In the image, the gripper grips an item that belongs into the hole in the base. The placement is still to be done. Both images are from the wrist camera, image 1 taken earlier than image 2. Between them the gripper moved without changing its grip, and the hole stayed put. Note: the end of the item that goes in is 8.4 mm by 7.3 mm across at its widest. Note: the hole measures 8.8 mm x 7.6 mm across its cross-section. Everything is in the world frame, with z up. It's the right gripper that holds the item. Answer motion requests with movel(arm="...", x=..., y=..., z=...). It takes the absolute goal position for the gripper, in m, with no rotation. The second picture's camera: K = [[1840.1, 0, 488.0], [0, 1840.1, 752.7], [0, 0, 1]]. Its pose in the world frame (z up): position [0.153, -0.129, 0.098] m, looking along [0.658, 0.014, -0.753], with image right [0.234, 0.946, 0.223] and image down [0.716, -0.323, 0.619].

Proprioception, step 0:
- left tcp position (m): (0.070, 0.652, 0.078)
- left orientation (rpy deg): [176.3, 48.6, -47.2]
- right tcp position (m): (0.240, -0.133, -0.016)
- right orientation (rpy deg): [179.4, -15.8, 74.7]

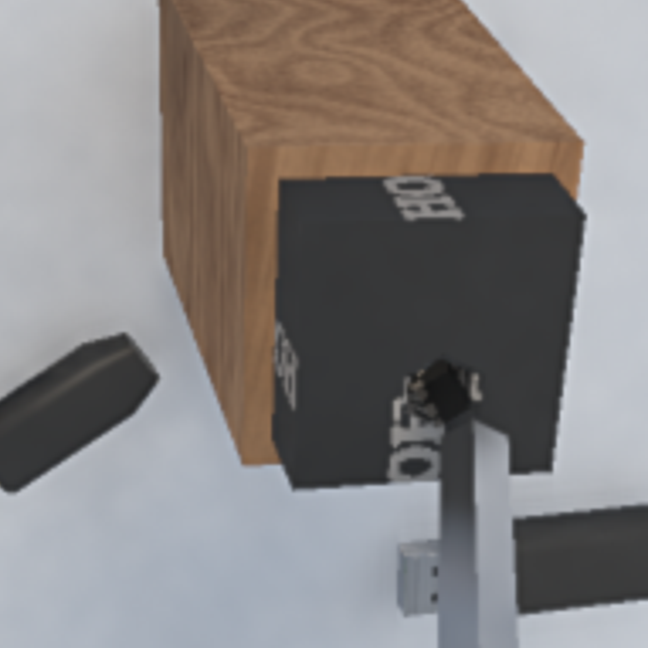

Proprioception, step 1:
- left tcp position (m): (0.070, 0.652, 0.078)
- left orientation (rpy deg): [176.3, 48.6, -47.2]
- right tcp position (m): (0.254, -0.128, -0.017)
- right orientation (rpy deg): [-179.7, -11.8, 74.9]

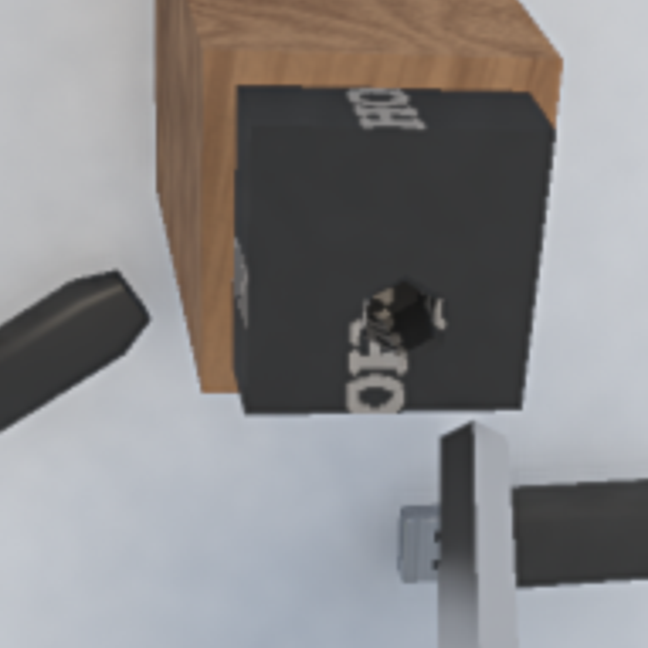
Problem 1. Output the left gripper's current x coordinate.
0.070 m

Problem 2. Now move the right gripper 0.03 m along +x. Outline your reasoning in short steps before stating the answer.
Now at (0.254, -0.128, -0.017)
Move by (0.030, 0.000, 0.000)
x: 0.254 + 0.030 = 0.284
y: -0.128 + 0.000 = -0.128
z: -0.017 + 0.000 = -0.017
Final answer: movel(arm="right", x=0.284, y=-0.128, z=-0.017)

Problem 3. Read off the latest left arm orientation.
[176.3, 48.6, -47.2]
